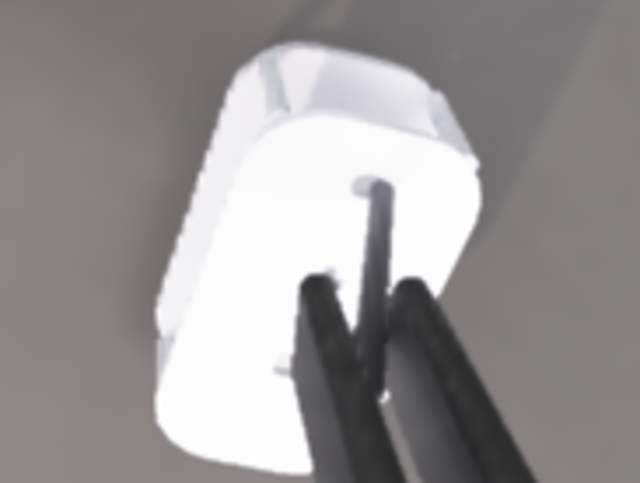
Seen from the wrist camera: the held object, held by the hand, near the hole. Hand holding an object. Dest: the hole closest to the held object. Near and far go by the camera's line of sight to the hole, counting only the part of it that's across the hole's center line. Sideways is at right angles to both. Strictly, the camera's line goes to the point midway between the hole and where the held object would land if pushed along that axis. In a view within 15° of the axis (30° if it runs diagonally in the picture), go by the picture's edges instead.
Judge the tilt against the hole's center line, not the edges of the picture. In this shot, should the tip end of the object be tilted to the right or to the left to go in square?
It should be tilted to the left.
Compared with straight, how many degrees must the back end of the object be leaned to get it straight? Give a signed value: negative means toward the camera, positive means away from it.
+9°
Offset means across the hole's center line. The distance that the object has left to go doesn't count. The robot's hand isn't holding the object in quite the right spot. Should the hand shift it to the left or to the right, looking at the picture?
It should shift it to the left.
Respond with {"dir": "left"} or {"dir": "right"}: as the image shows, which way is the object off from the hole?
{"dir": "right"}
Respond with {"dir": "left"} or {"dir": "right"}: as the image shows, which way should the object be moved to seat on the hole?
{"dir": "left"}
